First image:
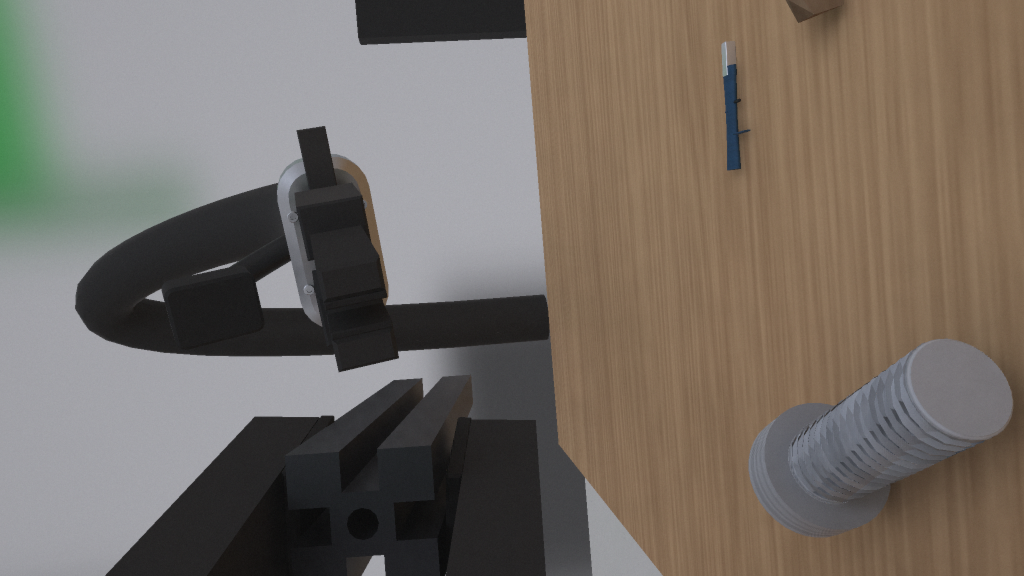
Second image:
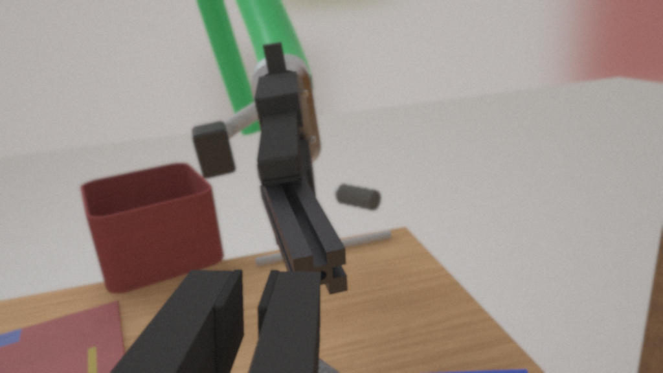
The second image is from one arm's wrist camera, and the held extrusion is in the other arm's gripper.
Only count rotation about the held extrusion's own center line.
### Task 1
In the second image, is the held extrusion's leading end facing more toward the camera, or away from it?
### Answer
Toward
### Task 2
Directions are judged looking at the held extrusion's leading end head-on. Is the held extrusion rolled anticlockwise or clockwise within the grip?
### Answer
Clockwise
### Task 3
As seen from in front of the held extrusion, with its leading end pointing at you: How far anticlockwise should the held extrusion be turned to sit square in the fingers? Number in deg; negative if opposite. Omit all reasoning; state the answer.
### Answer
+5
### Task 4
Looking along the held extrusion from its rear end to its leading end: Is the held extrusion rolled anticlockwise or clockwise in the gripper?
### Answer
Anticlockwise
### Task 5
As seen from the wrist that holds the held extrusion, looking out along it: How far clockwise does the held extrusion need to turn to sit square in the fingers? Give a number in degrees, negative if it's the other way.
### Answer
+5
